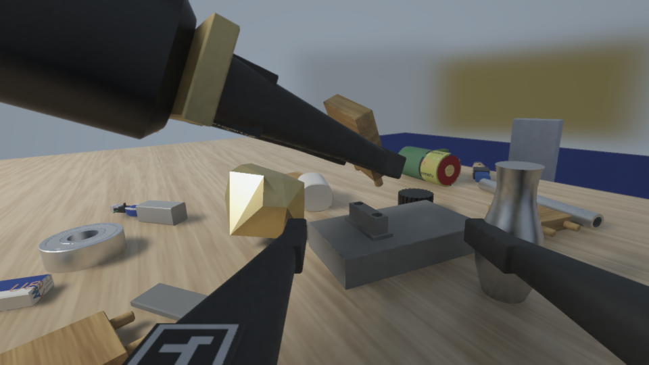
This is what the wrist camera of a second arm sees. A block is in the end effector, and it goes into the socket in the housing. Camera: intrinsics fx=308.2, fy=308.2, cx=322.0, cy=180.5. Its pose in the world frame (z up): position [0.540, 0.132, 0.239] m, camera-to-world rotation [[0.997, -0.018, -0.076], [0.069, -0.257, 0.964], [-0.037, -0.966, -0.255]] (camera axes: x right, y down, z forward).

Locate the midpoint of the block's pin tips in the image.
(368, 176)
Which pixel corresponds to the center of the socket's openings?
(367, 208)
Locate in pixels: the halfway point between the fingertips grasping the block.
(367, 160)
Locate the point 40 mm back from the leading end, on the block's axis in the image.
(348, 114)
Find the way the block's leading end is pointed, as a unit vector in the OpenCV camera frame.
[0.33, 0.73, 0.59]
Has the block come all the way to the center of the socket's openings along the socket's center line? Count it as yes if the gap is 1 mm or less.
no
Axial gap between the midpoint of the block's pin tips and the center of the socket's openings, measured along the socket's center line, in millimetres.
17.5 mm
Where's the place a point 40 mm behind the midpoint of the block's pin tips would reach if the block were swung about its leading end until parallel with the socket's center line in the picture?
(368, 101)
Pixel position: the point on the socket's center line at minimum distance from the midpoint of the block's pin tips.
(367, 178)
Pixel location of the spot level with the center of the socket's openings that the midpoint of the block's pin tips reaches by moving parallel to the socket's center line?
(368, 206)
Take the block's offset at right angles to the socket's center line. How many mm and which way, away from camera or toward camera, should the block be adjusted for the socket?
4.4 mm toward the camera.
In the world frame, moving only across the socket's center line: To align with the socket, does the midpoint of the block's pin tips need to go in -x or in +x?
-x
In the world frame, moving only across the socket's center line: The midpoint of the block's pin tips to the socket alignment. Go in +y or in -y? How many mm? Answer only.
-y, 4.4 mm
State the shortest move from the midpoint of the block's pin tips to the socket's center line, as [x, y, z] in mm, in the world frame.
[-1.1, -4.4, 0.0]
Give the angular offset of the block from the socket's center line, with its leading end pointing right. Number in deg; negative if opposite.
14.0
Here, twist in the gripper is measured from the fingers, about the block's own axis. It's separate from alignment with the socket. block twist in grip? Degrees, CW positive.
+13.5°
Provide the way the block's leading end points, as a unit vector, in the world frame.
[0.27, 0.40, -0.87]
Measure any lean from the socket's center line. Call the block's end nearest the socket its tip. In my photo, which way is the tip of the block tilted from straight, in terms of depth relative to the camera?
Away from the camera
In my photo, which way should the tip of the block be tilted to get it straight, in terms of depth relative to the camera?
Toward the camera
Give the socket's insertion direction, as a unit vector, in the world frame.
[0.00, 0.00, -1.00]
